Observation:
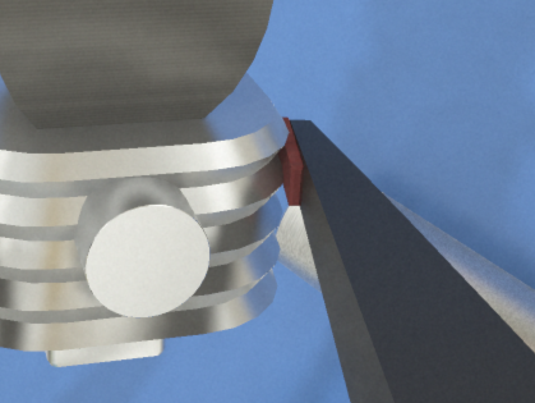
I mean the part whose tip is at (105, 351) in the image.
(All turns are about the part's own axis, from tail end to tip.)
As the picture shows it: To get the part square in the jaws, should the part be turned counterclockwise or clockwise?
Clockwise
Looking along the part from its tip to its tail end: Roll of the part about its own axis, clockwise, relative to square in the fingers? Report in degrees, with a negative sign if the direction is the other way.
11
